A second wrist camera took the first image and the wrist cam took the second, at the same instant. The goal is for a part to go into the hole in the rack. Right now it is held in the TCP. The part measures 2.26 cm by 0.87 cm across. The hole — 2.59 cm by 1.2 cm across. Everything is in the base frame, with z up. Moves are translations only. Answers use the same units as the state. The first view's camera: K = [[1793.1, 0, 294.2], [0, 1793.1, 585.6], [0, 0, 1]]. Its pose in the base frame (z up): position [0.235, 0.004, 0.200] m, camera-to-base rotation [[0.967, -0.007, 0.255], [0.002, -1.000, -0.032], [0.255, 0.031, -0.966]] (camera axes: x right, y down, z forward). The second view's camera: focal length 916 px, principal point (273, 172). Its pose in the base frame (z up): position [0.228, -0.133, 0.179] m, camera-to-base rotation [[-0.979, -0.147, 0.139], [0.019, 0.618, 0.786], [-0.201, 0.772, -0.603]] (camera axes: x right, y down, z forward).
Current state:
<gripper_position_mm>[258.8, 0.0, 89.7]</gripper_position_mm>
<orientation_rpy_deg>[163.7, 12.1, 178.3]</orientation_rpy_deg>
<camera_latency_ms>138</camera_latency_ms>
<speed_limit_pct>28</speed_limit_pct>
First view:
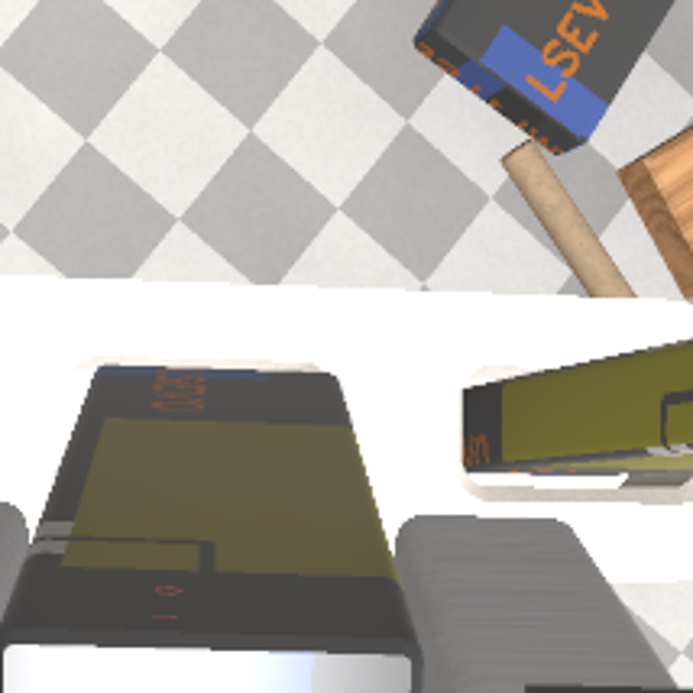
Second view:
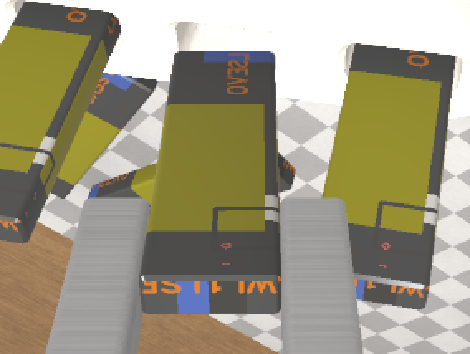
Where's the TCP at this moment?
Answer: [258.8, 0.0, 89.7]
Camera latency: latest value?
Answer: 138 ms
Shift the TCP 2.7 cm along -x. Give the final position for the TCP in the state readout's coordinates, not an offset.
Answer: [231.8, 0.0, 89.7]
